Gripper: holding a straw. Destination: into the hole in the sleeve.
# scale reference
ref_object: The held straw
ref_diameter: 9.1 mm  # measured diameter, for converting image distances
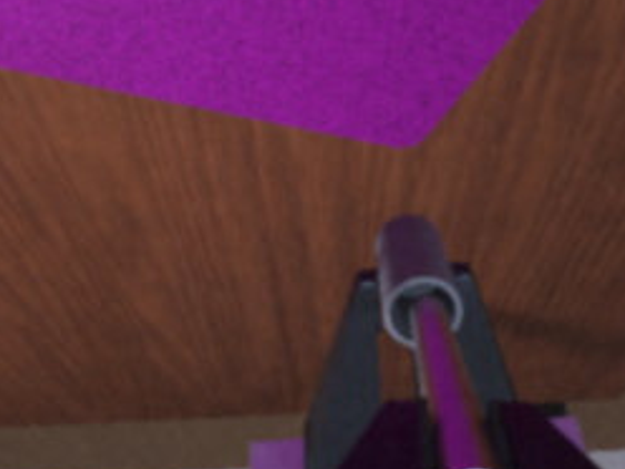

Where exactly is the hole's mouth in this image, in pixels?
(423, 313)
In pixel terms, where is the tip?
(428, 314)
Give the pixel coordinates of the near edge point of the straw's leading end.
(424, 296)
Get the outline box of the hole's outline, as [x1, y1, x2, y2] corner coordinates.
[389, 282, 456, 343]
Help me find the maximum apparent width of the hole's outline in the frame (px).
68 px
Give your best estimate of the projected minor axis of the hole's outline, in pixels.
60 px
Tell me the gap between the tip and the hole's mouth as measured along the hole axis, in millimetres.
9.6 mm
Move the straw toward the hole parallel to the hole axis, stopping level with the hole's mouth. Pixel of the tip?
(424, 298)
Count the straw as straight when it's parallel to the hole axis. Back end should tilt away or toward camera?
away
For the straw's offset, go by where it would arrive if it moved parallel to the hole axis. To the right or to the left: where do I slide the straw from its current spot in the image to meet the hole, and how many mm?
To the left, 1.1 mm
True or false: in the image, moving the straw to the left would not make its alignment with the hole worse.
True
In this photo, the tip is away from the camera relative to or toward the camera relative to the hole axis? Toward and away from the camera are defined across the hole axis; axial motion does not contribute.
toward
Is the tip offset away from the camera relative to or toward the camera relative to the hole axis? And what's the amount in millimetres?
toward, 4.2 mm
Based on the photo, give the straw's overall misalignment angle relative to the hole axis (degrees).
14°
